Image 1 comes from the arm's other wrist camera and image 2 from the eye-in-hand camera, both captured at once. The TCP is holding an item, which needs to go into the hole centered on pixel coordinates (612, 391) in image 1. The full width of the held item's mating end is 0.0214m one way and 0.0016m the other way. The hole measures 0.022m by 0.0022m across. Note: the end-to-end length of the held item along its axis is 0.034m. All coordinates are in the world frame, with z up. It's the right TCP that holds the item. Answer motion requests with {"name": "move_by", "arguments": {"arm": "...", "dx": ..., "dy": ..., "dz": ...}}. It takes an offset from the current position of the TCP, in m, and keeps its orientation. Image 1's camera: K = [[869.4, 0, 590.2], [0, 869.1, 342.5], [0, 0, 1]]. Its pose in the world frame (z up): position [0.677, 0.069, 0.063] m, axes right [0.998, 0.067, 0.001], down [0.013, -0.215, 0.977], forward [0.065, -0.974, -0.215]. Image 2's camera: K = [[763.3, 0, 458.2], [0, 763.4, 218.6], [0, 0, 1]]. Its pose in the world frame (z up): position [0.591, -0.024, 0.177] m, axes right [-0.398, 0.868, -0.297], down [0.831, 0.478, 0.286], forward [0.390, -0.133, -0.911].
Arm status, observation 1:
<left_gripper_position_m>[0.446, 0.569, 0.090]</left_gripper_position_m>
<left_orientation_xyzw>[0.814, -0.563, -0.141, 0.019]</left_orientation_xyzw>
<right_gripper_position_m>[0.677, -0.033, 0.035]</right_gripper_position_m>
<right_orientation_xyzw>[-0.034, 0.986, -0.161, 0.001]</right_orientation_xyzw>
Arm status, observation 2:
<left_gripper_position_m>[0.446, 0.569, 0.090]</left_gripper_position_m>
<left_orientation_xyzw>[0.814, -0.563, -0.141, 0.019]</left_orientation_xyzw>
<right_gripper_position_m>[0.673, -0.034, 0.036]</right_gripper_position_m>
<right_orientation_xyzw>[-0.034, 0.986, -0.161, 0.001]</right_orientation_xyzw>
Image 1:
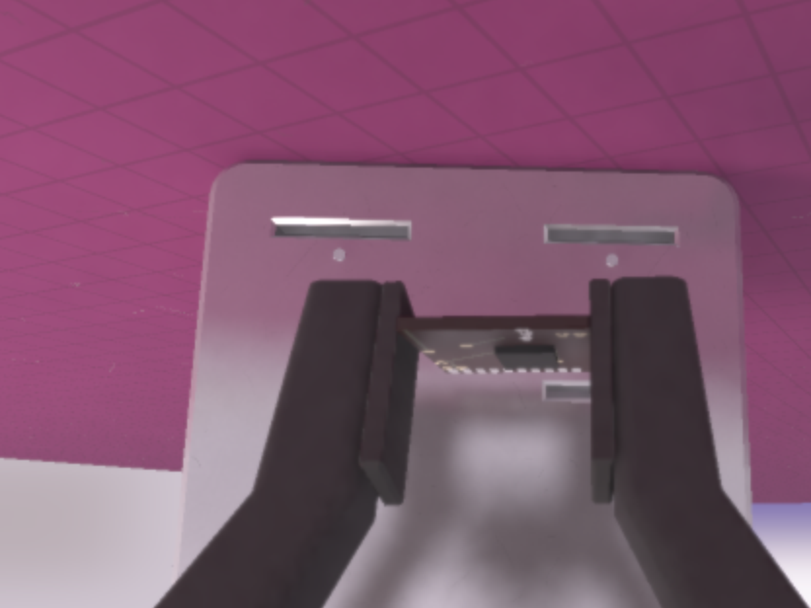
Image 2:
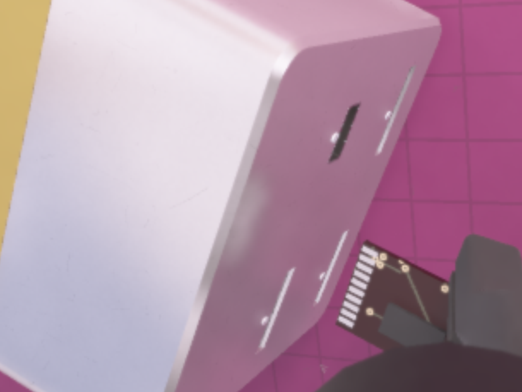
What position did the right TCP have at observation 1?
[0.677, -0.033, 0.035]
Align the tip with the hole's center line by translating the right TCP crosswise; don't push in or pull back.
{"name": "move_by", "arguments": {"arm": "right", "dx": 0.015, "dy": 0.000, "dz": 0.001}}
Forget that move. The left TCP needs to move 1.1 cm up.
{"name": "move_by", "arguments": {"arm": "left", "dx": 0.000, "dy": 0.000, "dz": 0.011}}
